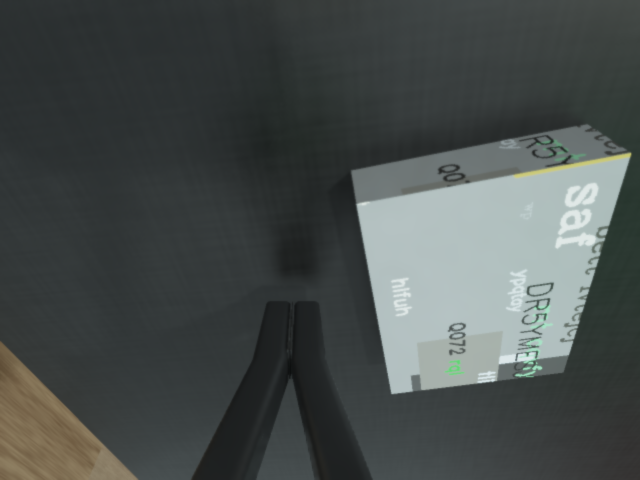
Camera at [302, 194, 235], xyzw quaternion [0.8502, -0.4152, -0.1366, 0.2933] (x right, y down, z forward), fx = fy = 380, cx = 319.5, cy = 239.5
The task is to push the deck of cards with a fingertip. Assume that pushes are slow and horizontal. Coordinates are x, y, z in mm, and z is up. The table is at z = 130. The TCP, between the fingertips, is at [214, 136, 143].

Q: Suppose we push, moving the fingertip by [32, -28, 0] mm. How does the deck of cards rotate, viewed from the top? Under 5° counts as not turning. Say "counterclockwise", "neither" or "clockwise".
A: neither

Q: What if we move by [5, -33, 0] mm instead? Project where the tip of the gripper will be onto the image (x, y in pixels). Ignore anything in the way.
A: [370, 342]

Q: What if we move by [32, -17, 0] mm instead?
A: [389, 285]

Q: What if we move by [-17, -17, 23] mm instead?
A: [300, 410]
